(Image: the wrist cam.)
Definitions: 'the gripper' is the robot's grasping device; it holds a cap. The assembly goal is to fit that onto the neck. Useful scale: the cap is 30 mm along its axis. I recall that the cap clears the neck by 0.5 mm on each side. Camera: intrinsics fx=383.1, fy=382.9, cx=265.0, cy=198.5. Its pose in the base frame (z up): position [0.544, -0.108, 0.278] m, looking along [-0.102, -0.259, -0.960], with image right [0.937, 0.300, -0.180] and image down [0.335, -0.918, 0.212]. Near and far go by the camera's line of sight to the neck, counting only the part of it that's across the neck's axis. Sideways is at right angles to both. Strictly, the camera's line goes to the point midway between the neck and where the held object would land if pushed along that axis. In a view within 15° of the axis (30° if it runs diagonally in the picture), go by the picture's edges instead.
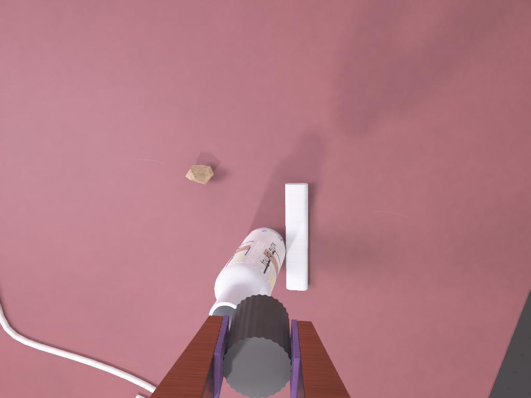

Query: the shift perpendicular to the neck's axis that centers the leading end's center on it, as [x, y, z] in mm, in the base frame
[-14.7, -12.3, 0.0]

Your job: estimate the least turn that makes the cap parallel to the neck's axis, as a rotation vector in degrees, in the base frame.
[2, -8, 0]

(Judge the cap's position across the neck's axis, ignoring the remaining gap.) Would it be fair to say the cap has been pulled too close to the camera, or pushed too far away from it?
pulled

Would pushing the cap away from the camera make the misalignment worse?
No

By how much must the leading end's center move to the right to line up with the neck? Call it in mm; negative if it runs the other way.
-13.6

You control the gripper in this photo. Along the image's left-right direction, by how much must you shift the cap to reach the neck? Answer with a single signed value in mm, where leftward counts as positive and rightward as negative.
+13.6 mm

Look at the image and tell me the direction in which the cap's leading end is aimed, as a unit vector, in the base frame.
[-0.14, -0.04, -0.99]
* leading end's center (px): [260, 320]
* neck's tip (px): [226, 319]
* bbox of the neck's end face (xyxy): [208, 302, 244, 336]
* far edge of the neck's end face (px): [219, 334]
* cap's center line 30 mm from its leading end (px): [256, 367]
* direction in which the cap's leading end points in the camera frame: [0.03, -0.22, 0.97]
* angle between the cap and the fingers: 0°

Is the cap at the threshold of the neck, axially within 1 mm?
no
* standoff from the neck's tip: 10.4 mm
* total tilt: 9°
